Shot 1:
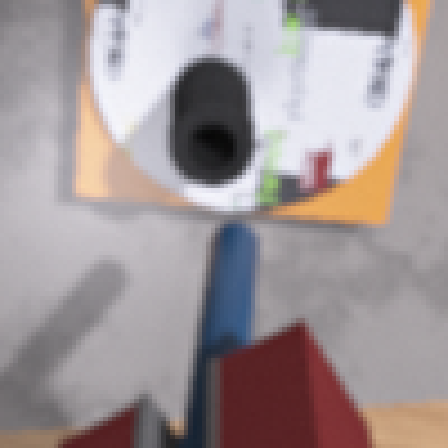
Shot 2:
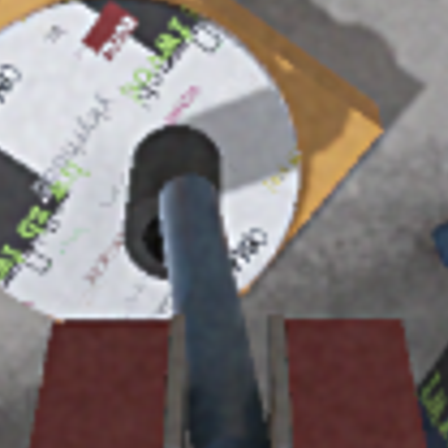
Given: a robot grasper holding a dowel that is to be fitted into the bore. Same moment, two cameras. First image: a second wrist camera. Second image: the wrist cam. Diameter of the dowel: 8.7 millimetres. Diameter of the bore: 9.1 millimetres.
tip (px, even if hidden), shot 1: [235, 241]
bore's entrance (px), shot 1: [212, 147]
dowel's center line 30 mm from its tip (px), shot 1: [223, 337]
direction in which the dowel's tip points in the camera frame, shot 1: [0.06, -0.59, 0.80]
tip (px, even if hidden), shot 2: [188, 199]
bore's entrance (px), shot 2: [172, 238]
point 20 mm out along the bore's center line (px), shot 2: [168, 303]
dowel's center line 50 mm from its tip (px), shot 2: [220, 388]
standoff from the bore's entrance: 12.0 mm
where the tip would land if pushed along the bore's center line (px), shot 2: [190, 164]
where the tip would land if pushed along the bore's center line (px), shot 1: [233, 212]
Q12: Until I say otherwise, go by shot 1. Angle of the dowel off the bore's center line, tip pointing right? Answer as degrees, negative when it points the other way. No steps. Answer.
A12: 5
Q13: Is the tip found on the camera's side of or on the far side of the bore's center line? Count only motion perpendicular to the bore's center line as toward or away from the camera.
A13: far side
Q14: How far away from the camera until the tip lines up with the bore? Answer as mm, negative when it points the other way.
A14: -12.4
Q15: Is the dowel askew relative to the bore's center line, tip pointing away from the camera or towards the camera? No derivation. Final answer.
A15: towards
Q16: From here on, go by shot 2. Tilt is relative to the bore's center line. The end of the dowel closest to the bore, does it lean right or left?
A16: It leans left.
